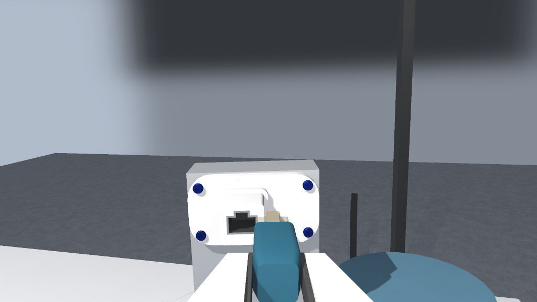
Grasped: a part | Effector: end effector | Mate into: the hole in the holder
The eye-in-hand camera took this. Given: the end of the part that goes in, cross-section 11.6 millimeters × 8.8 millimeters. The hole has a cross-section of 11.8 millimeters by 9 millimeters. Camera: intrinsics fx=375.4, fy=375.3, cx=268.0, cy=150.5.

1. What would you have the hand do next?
Move the part 12.3 mm left and 7.7 mm away from the camera. Then slide it straight in.

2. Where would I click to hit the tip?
[272, 224]

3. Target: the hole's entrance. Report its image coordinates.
[242, 224]

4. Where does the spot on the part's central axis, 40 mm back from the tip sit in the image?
[277, 278]

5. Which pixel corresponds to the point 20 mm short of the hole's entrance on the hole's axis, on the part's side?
[239, 244]

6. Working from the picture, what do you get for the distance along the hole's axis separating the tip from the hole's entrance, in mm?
17.4 mm

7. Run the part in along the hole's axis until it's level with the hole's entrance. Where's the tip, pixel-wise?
[271, 209]

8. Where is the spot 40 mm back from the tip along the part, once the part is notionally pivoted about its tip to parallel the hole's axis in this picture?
[275, 278]
